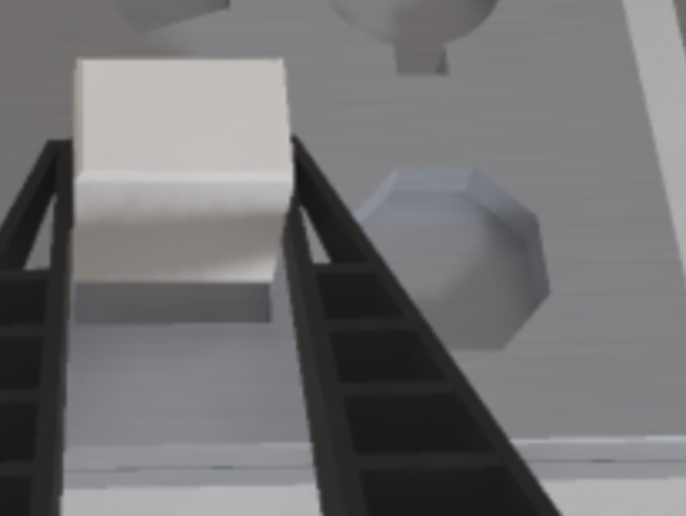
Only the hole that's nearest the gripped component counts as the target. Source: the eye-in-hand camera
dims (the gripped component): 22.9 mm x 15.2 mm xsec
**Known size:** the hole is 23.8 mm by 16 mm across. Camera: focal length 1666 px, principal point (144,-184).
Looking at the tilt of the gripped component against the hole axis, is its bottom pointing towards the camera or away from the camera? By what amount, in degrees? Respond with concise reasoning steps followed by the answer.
If it were straight, the gripped component would be seen about 24° from end-on
It's seen about 27° from end-on
Its tail end leans 27 - 24 = 3° away from the camera, so its bottom points towards the camera
=> towards, 3 deg
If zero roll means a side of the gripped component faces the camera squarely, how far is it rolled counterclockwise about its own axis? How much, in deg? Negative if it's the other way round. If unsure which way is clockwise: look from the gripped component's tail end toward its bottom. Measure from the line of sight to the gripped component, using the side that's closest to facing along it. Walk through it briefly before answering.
Across its bottom, its midline runs from (80,223) to (259,223)
Square to the camera, that would run from (81,212) to (259,234)
So it's rolled about 8° counterclockwise
=> 8
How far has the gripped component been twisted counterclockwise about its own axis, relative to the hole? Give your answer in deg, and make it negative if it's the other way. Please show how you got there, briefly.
Across its bottom, its midline runs from (80,223) to (259,223)
Matched to the hole, that would run from (80,223) to (259,223)
So it's rolled about 0°
=> 0
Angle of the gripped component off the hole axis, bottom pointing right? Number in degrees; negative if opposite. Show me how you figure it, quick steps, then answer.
Bottom at (170,223)
20 mm back along its center line: (179,137)
If it were straight, that would be at (174,146)
The difference has a component of 5.5 px right
At about 9.18 px/mm, that's 5.5 / 9.18 = 0.6 mm
Its tail end leans asin(0.6 / 20) = 2° that way, so its bottom points left
=> -2
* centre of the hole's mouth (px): (171,260)
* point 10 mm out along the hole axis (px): (173,226)
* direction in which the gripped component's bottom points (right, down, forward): [-0.04, 0.65, 0.76]
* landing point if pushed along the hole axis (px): (168,259)
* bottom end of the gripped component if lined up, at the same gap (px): (173,224)
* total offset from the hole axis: 0.4 mm
